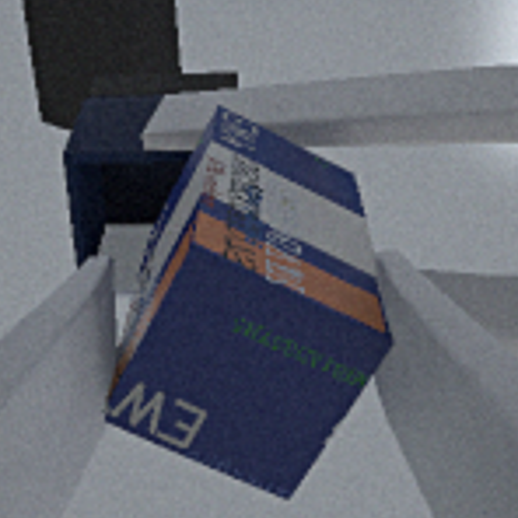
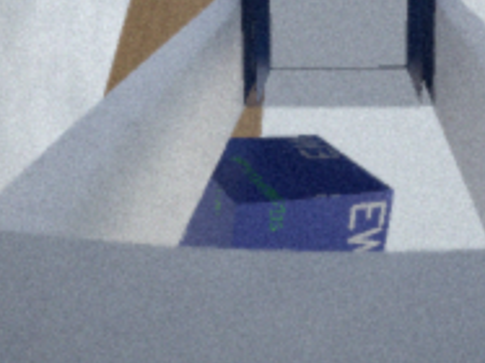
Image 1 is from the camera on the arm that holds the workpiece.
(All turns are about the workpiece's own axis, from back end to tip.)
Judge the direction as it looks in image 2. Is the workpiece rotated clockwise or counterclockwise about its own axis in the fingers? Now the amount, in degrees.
29° counterclockwise
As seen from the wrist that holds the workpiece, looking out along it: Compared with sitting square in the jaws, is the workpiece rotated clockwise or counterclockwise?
Clockwise
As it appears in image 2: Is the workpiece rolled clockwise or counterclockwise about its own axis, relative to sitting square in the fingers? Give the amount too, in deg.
29° counterclockwise
